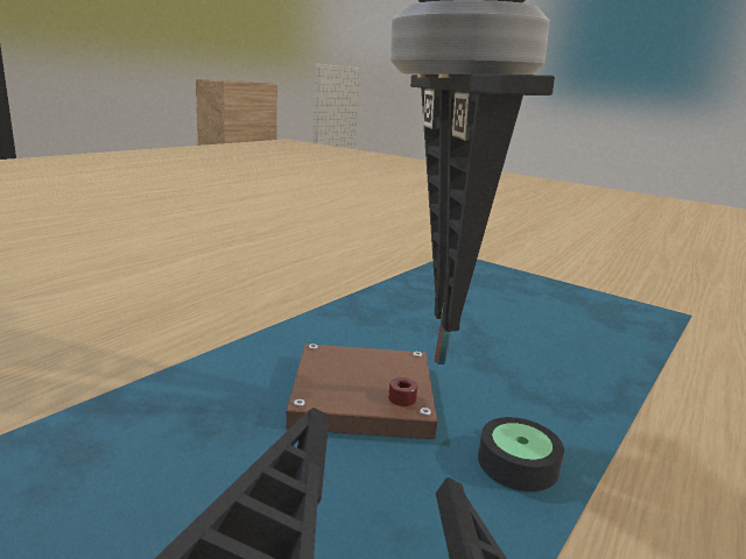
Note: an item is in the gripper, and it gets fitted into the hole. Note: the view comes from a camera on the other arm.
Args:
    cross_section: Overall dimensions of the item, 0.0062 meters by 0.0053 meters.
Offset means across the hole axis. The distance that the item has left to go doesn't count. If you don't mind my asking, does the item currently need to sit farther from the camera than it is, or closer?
closer
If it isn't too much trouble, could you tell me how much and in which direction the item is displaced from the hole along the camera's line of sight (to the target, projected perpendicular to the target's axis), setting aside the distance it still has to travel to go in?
5.5 mm away from the camera
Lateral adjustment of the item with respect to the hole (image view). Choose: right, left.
Left
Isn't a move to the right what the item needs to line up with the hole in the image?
No
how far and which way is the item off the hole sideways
16.6 mm right
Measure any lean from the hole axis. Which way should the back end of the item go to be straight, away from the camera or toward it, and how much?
Away from the camera, 10 degrees.
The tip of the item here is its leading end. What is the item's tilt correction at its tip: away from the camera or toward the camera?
The tip needs 10° toward the camera.
